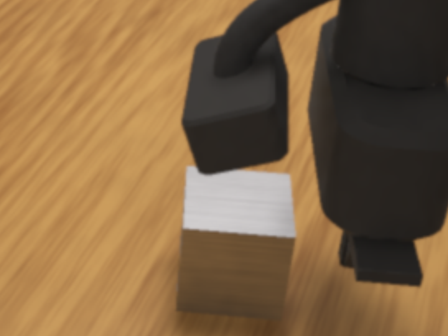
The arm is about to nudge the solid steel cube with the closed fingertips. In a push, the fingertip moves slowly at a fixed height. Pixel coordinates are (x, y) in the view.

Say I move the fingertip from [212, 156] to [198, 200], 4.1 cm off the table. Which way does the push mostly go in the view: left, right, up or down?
down

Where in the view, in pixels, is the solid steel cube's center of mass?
[233, 242]

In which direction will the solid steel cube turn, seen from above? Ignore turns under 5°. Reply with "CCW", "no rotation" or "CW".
CCW
